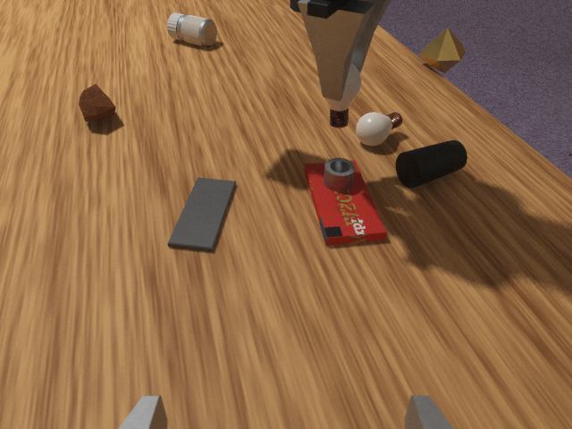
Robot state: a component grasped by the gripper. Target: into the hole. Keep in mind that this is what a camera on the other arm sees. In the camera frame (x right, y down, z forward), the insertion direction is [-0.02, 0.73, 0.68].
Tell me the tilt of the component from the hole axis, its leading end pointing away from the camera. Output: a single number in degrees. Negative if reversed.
-5
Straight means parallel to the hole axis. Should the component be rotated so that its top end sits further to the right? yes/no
yes
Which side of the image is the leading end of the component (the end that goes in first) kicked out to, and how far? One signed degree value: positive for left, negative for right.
-5°
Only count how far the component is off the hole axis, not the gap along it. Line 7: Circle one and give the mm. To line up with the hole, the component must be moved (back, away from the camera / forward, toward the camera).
Forward, toward the camera, 13.3 mm
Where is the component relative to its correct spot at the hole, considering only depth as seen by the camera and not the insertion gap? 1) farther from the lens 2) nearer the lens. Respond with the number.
1
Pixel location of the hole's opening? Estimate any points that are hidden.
(340, 166)
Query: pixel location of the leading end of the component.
(338, 124)
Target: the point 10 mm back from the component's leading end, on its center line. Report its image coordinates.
(339, 109)
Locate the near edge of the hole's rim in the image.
(339, 172)
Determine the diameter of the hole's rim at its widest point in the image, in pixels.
20 px
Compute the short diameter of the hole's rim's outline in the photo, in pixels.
12 px
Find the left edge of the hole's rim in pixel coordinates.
(330, 165)
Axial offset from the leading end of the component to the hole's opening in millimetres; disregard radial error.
23.0 mm
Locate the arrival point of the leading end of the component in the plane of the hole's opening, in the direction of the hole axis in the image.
(335, 154)
